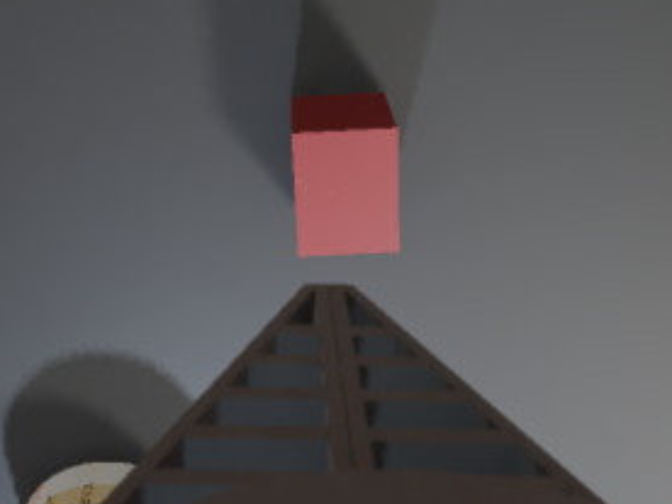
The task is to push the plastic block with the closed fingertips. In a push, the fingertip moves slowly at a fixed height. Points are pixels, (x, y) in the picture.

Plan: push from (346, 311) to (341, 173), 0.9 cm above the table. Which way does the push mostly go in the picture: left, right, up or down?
up

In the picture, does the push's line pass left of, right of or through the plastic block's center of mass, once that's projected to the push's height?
Through it

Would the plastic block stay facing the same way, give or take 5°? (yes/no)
yes
